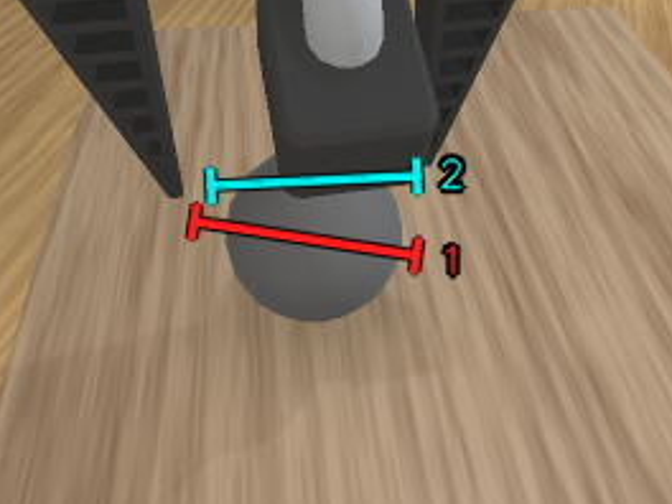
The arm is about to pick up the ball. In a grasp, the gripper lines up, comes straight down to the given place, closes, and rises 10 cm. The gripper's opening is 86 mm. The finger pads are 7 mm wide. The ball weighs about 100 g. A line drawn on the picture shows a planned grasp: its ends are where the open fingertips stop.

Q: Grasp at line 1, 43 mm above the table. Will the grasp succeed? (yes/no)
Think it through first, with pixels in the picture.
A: Open fingertips: (194, 221) and (416, 255)
Way in: clear.
The fingers overlap it by 24 mm from their tips.
Width at the pads: 62 mm
Once gripped, the pads press on it about 20° from head-on.
Weight: about 100 g
Center of mass: (314, 233), 13 mm horizontally from the middle of where it's gripped
The pads can hold that.
Answer: yes
